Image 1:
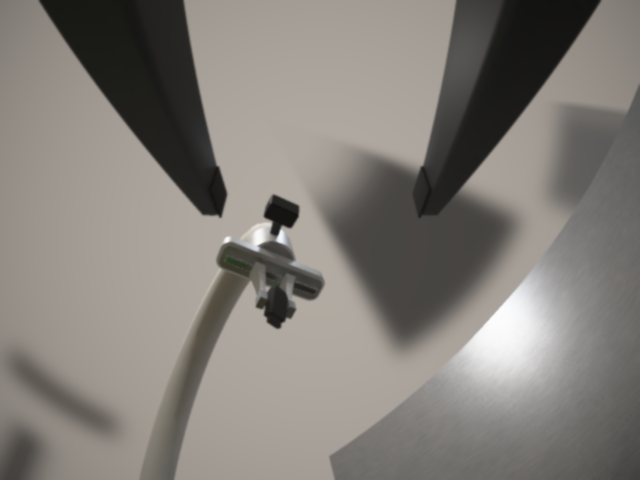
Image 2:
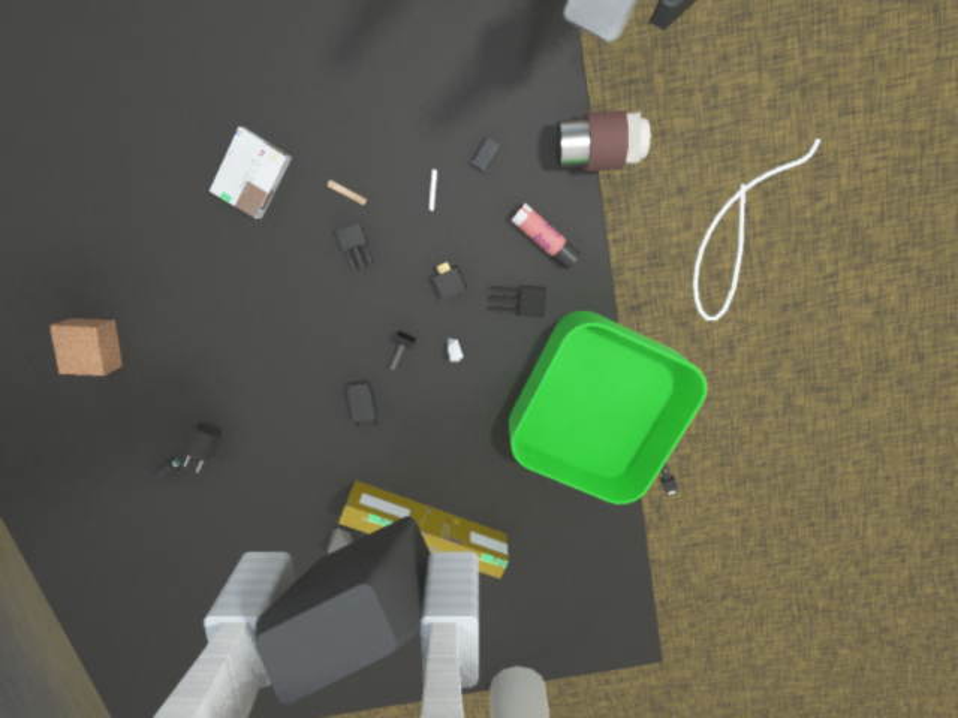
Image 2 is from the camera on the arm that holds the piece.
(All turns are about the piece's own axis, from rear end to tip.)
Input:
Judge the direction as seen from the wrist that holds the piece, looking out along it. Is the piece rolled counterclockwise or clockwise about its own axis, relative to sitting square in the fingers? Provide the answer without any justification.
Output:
Counterclockwise

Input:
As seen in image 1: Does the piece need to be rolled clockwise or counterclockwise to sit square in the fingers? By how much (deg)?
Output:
26° counterclockwise

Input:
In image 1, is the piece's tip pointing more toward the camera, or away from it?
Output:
Toward
